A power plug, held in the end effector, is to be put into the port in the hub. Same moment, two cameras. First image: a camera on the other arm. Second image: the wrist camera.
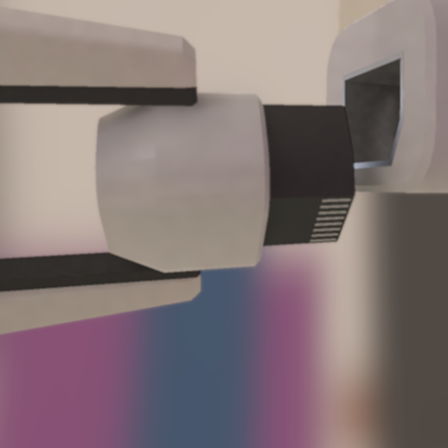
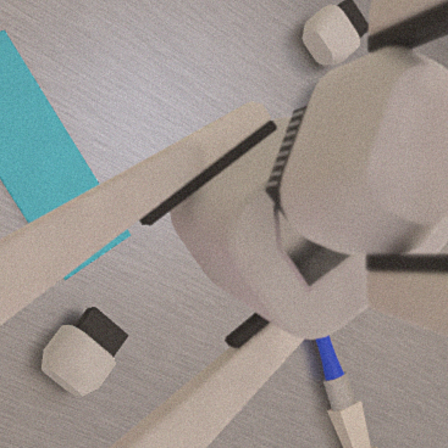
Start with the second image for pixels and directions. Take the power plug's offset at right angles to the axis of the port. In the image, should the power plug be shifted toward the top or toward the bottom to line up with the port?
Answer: Toward the bottom
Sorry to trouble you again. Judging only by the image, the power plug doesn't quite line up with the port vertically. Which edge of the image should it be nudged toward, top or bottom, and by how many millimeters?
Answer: Bottom, 6.7 mm
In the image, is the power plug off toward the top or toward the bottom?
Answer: Top
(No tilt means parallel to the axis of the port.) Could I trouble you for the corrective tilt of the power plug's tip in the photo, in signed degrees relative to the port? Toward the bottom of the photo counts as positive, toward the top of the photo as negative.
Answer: -8°
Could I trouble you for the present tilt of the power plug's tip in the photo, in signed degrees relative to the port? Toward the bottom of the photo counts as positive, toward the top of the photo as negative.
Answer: +8°
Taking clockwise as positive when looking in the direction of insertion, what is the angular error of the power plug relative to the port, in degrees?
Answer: -32°
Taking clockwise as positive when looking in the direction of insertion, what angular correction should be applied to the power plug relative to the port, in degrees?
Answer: 32°
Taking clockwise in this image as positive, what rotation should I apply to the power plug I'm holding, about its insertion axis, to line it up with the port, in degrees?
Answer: +32°
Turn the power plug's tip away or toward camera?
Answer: away
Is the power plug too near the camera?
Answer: Yes
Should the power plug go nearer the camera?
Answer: No
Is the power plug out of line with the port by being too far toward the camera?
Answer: Yes
